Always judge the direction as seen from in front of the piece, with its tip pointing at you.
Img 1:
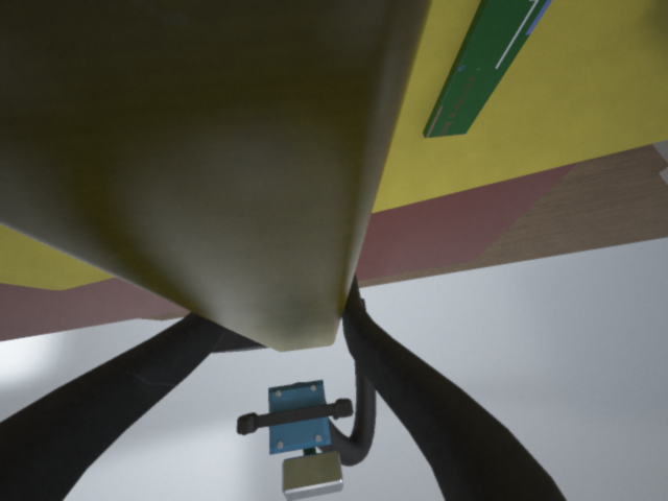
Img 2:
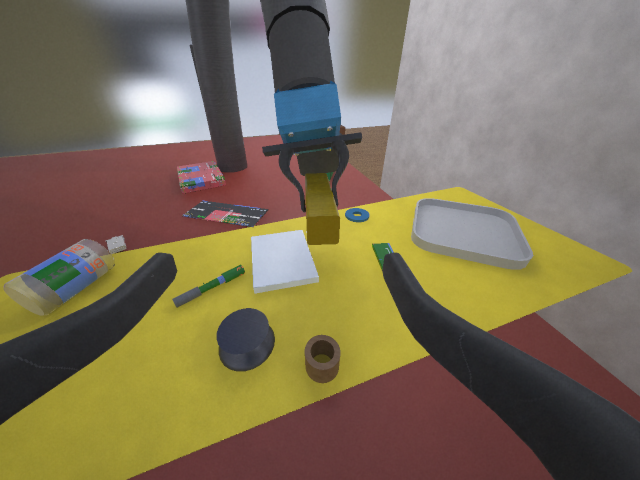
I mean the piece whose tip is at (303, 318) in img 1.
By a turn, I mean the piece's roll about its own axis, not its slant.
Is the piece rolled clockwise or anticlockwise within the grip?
Clockwise
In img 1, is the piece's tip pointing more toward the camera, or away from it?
Away
